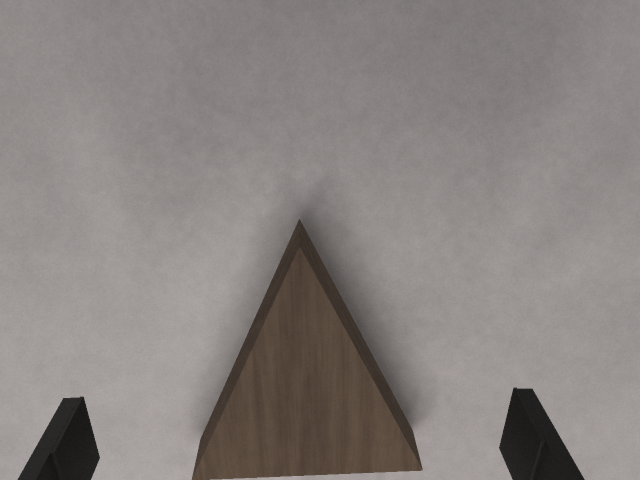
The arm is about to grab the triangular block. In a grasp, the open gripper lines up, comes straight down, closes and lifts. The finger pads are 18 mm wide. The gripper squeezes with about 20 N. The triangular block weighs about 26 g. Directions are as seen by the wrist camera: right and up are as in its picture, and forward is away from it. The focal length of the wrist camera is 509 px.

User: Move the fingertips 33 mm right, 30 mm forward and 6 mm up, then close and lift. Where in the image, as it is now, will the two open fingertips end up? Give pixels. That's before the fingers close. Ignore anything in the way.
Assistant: (260, 366) and (584, 360)

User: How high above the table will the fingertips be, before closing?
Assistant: 12 mm

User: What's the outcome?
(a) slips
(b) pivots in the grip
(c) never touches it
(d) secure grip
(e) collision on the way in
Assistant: e
